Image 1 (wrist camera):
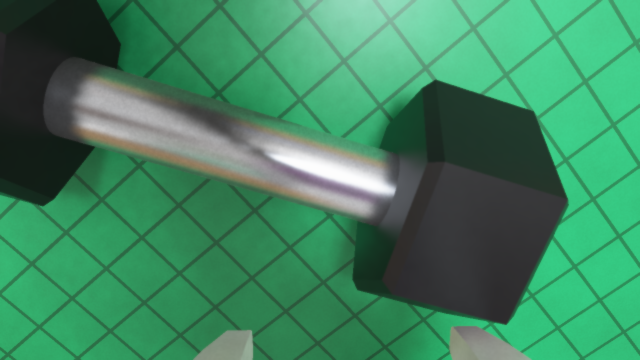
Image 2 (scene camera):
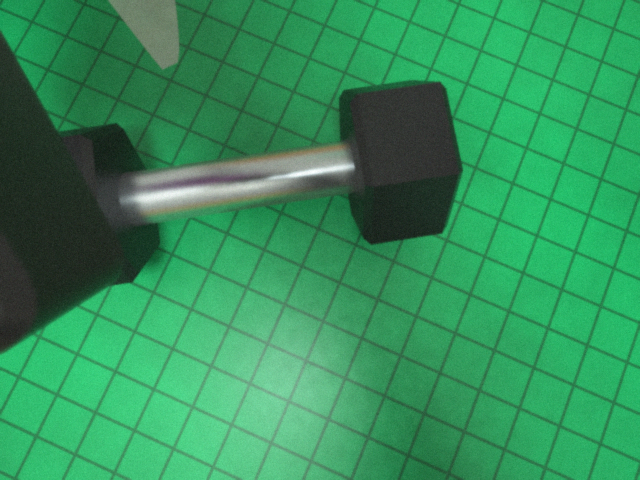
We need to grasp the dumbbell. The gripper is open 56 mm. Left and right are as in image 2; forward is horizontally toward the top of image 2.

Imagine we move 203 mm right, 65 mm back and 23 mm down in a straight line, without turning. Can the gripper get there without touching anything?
No
